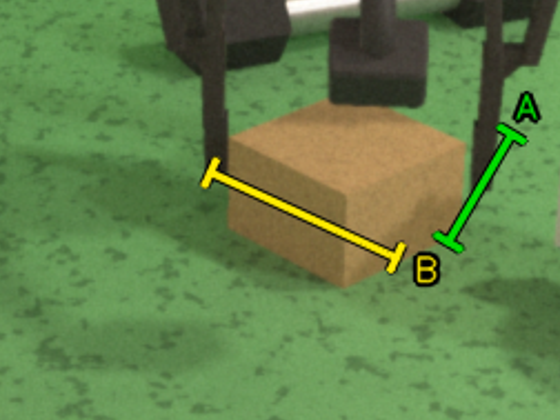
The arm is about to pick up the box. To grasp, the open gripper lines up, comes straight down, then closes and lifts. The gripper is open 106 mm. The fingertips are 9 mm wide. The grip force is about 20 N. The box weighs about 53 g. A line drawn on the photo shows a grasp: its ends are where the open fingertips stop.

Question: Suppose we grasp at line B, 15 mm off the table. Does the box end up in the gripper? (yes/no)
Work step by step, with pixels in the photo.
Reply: Open fingertips: [210, 172] and [396, 257]
Way in: clear.
The fingers overlap it by 28 mm from their tips.
Width at the pads: 70 mm
Once gripped, the pads press on it about 5° from head-on.
Weight: about 53 g
Center of mass: [345, 185], 23 mm horizontally from the middle of where it's gripped
The pads can hold that.
Answer: yes
